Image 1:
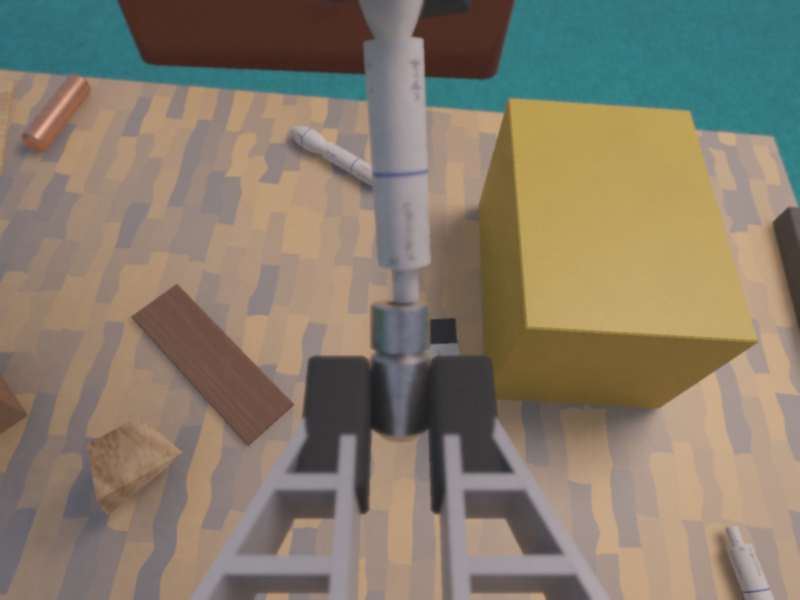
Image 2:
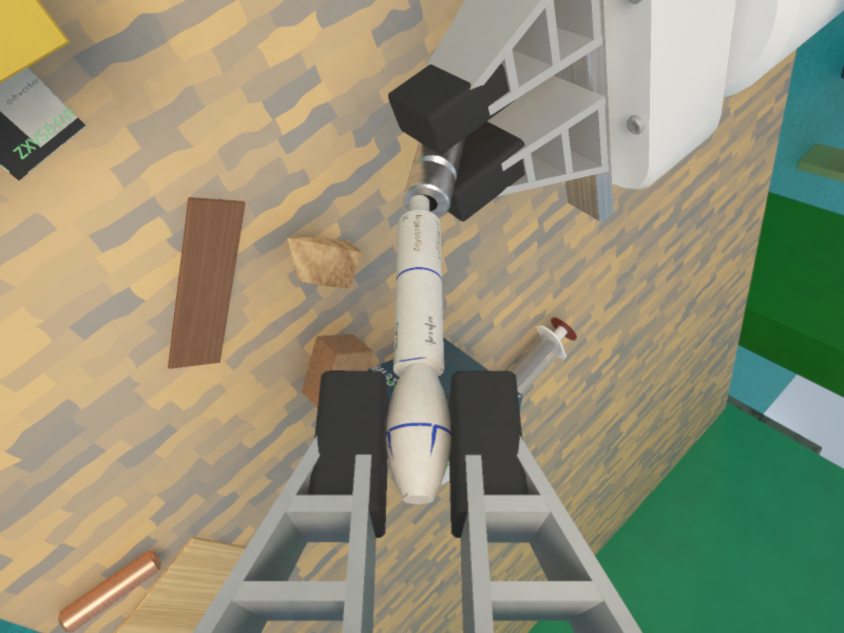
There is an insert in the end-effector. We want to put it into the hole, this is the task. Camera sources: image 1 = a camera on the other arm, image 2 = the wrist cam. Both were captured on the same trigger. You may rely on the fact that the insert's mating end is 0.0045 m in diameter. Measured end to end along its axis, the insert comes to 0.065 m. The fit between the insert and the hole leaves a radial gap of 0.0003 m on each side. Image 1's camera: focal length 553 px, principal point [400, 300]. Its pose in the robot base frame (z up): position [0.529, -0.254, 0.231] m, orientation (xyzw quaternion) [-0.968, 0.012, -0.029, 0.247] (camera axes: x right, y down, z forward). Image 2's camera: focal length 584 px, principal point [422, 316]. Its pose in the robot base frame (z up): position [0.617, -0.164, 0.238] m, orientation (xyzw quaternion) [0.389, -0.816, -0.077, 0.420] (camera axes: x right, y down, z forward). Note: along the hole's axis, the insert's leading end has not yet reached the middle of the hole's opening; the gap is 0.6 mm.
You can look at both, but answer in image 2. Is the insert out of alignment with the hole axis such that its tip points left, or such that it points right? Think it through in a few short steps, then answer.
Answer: Tip at [419, 202]
50 mm back along its center line: [418, 413]
If it were straight, that would be at [364, 409]
The difference has a component of 53.5 px right
At about 5.82 px/mm, that's 53.5 / 5.82 = 9.2 mm
Its rear end leans asin(9.2 / 50) = 11° that way, so its tip points left
So: Left

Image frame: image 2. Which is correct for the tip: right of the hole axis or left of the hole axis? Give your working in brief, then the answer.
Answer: Tip at [419, 202], hole at [426, 203]
Gap along the axis ≈ 0.6 mm
Pushed straight in, it lands at [419, 200]
Its miss has a component of 7.0 px left
Scale that way ≈ 4.56 px/mm
Offset = 7.0 / 4.56 = 1.5 mm
So: Left

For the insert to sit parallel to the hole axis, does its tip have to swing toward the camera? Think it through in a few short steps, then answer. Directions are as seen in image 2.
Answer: If it were straight, the insert would be seen about 46° from end-on
It's seen about 45° from end-on
Its rear end leans 46 - 45 = 1° toward the camera, so its tip points away from the camera
So: Yes
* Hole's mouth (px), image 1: [399, 303]
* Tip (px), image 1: [406, 299]
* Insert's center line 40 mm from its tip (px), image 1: [393, 52]
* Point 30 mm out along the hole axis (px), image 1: [399, 125]
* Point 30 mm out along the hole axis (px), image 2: [397, 314]
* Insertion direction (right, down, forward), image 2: [0.19, -0.82, 0.54]
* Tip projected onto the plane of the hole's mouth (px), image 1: [406, 302]
